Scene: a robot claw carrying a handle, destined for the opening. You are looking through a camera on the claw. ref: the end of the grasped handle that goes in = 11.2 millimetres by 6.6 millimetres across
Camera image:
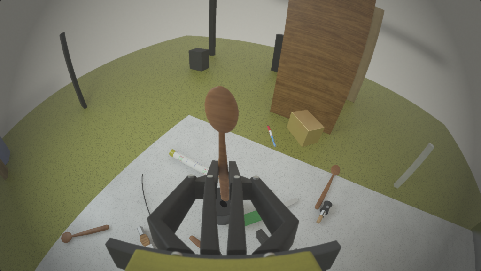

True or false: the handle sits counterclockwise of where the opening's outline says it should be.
True.
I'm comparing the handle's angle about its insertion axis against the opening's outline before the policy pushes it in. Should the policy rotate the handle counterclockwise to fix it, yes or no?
No.
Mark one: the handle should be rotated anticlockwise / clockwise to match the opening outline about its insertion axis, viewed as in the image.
clockwise
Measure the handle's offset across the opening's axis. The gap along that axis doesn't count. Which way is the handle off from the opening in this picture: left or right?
right
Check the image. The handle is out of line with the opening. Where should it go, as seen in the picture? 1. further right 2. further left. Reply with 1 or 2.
2
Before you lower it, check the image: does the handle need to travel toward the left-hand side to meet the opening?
Yes
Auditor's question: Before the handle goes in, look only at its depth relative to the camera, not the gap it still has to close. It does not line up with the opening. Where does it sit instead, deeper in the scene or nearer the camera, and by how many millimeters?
Nearer the camera, 22.3 mm
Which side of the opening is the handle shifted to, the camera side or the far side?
The camera side, 22.3 mm.
